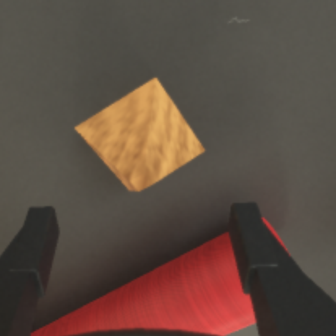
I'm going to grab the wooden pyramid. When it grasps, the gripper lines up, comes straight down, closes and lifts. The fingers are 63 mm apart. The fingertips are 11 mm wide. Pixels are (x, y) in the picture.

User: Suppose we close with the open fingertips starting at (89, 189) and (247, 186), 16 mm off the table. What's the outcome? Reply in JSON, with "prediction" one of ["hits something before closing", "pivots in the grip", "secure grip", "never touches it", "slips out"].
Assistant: {"prediction": "slips out"}
